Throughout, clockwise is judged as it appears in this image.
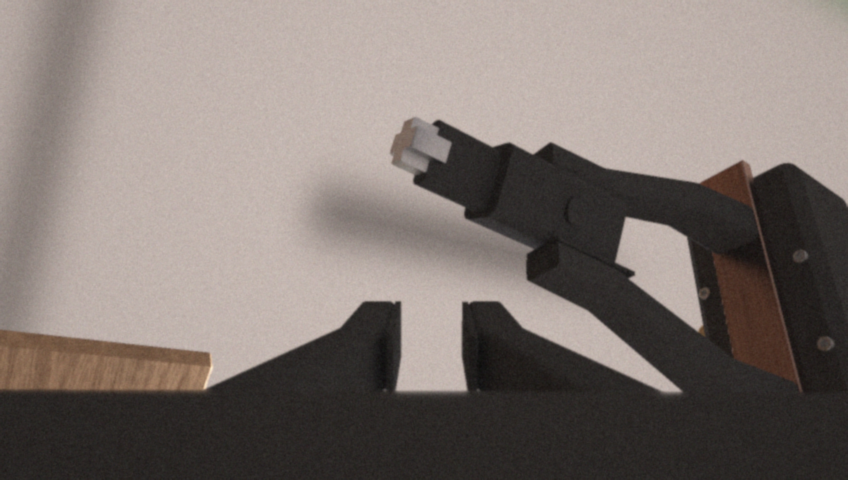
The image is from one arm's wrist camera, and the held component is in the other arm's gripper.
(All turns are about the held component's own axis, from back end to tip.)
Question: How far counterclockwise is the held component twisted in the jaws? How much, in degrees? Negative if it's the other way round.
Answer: -23
